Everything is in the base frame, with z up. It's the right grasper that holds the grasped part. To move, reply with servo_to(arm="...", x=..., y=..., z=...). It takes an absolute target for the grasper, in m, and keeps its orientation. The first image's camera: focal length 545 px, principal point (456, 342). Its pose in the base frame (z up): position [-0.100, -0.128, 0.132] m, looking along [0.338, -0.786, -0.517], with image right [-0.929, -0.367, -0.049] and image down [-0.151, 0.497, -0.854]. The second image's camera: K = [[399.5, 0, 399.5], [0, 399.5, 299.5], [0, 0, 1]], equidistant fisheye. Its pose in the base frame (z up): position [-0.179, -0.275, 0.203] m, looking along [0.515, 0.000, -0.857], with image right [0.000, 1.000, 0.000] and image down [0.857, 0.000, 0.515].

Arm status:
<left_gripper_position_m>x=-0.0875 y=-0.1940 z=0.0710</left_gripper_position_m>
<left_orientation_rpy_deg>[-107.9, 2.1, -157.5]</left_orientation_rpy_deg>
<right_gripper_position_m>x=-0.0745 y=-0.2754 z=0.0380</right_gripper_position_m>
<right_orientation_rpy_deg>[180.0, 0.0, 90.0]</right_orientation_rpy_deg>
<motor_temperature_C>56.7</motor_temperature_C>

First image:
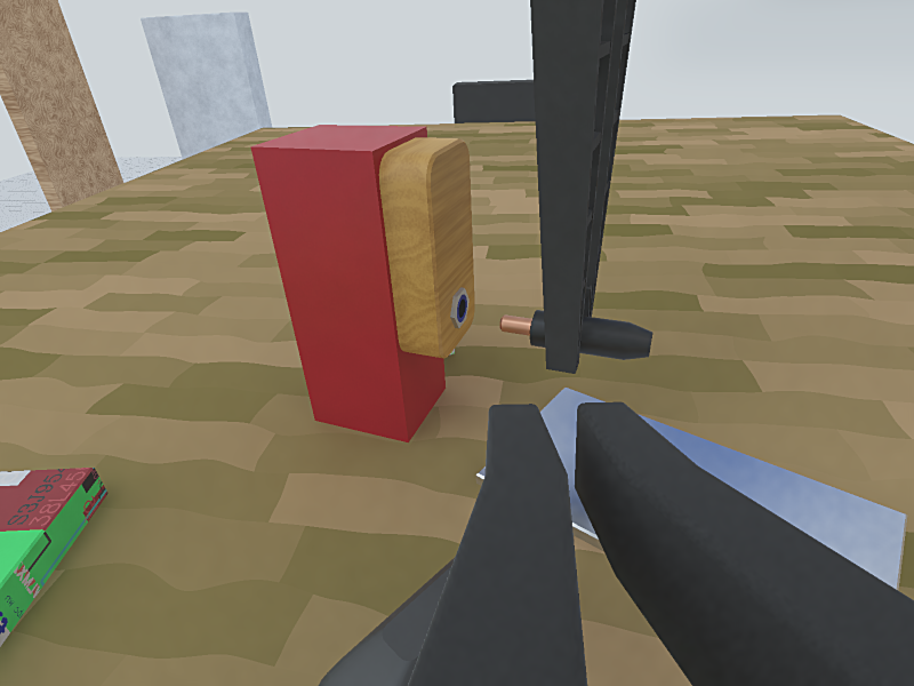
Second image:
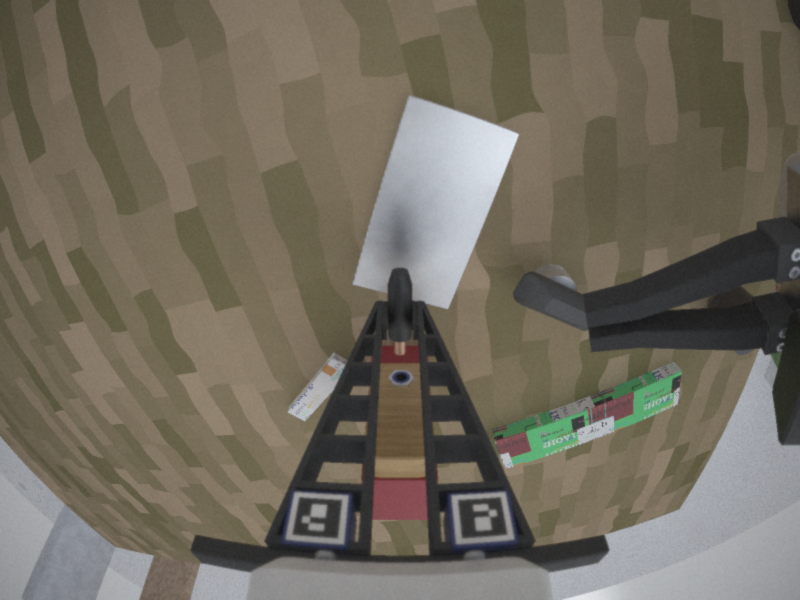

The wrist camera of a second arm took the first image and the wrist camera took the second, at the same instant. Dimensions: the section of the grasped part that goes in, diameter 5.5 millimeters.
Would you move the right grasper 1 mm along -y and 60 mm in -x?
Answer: servo_to(arm="right", x=-0.1345, y=-0.2764, z=0.0380)
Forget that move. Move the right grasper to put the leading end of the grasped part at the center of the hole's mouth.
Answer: servo_to(arm="right", x=-0.0612, y=-0.2748, z=0.0417)
